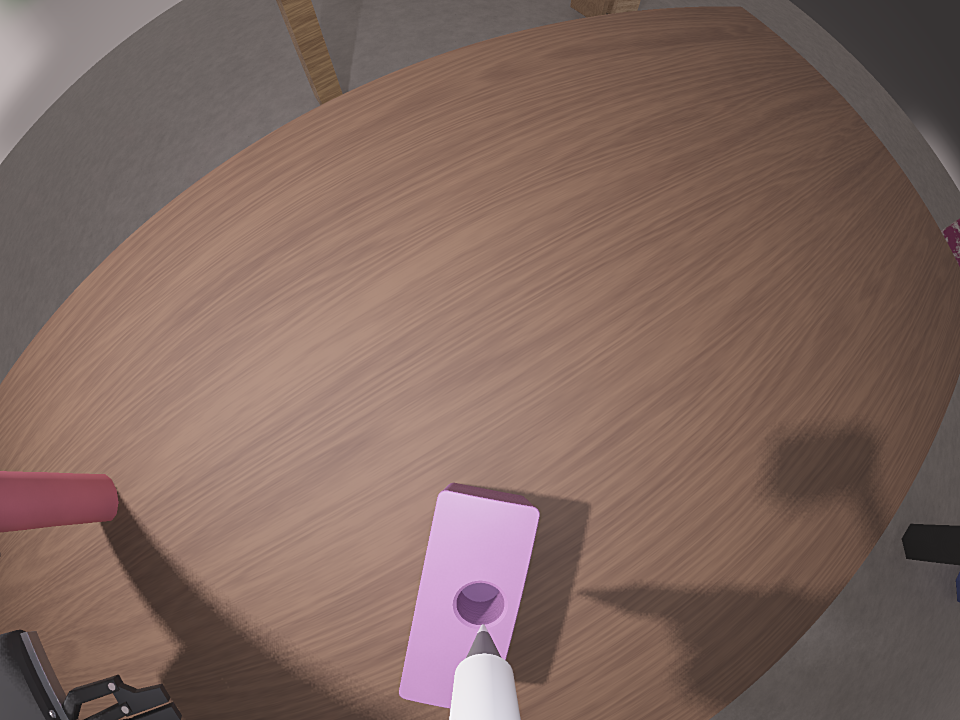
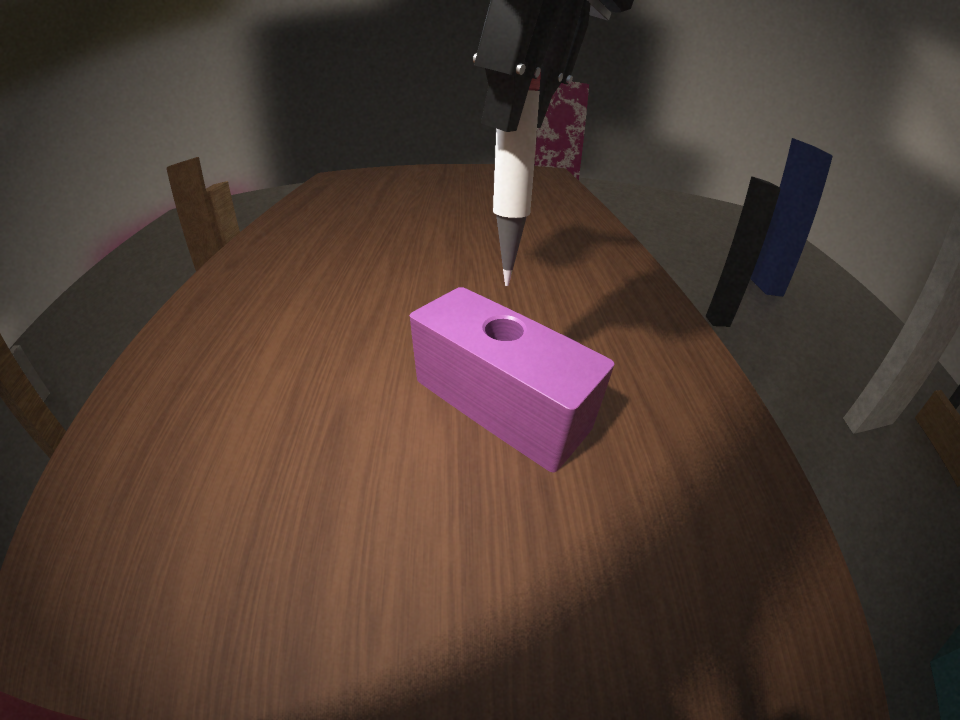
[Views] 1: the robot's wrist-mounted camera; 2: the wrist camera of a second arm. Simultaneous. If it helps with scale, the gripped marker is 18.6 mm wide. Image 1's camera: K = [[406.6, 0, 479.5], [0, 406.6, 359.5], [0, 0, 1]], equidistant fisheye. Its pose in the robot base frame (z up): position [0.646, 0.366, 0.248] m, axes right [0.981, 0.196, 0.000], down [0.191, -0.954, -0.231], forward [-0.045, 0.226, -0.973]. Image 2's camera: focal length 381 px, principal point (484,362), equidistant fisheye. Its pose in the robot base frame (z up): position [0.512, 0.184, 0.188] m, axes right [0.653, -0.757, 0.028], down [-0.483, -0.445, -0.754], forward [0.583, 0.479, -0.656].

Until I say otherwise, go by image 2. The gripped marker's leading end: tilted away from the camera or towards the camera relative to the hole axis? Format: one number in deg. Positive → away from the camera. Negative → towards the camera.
0.0

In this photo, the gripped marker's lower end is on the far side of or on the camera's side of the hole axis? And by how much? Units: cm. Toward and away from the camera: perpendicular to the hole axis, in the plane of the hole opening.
Far side, 0.14 cm
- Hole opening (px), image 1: (480,605)
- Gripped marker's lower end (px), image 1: (483,626)
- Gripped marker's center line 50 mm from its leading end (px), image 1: (484,687)
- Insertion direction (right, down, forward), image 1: [0.00, 0.23, 0.97]
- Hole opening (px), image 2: (504,327)
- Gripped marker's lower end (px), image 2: (506,285)
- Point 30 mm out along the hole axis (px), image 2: (507,283)
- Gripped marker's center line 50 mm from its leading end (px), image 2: (512,198)
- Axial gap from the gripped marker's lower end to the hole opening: 2.79 cm
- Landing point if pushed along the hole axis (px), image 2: (503,326)
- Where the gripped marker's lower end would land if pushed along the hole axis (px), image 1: (482,603)

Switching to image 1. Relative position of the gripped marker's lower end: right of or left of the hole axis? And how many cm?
Right, 0.11 cm
